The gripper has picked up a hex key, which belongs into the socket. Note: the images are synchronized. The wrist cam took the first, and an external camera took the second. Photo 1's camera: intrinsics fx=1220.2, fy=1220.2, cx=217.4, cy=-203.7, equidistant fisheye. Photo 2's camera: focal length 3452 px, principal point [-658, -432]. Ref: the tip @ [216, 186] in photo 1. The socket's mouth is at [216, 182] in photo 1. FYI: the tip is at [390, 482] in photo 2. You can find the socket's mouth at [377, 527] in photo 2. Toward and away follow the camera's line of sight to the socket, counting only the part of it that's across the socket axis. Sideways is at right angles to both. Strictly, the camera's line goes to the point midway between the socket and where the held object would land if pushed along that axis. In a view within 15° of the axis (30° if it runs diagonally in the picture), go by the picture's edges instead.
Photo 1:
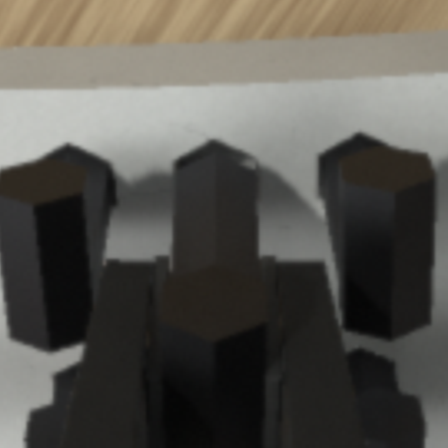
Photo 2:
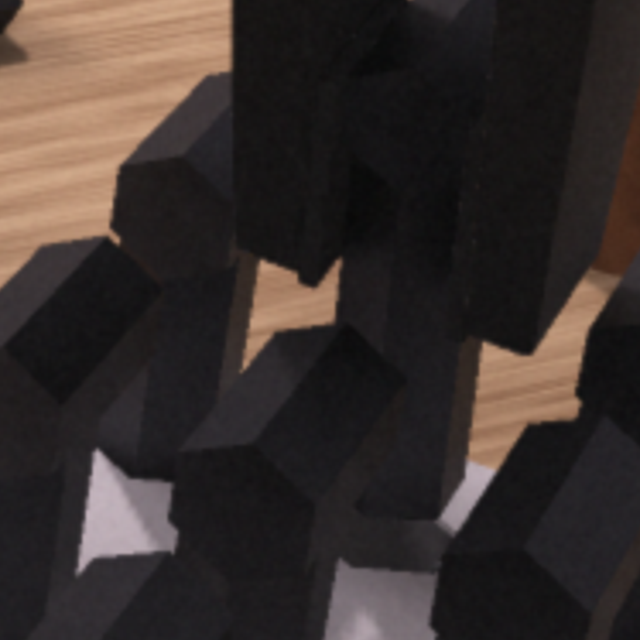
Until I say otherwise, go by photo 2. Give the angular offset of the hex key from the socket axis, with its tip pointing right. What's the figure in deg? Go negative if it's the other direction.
3
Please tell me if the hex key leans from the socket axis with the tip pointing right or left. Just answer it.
right
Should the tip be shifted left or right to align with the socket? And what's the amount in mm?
0 mm
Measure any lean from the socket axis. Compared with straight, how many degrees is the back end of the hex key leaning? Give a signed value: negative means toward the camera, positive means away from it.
-7°
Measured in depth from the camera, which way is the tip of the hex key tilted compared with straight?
Away from the camera
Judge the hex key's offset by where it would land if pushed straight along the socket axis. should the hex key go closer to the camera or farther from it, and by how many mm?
closer to the camera, 1 mm
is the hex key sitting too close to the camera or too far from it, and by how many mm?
too far from the camera, 1 mm
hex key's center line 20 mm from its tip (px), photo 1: [215, 306]
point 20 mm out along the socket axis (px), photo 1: [217, 276]
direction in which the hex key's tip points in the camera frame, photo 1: [0.00, -0.29, 0.96]
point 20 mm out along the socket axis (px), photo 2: [424, 277]
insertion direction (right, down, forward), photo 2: [-0.05, 0.93, 0.36]
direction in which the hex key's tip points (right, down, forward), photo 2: [0.04, 0.89, 0.45]
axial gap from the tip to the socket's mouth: 3 mm
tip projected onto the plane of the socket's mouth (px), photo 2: [383, 519]
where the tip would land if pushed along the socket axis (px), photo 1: [215, 173]
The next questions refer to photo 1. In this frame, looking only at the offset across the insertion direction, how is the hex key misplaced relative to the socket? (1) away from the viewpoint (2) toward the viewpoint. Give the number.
2
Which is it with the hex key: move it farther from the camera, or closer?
Move it farther from the camera, 1 mm.
